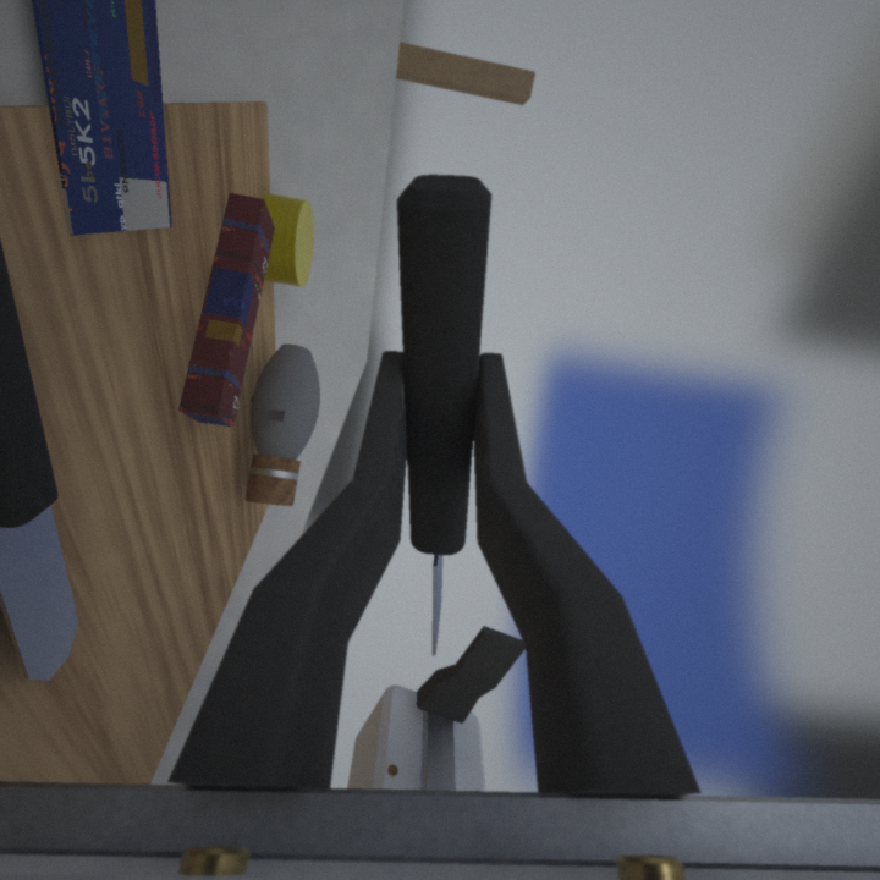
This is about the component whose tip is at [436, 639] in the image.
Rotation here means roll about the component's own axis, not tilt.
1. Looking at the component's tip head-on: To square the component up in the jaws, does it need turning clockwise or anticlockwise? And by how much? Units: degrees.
clockwise, 5 degrees
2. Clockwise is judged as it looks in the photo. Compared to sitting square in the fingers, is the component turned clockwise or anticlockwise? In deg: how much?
clockwise, 5 degrees
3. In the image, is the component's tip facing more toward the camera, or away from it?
away
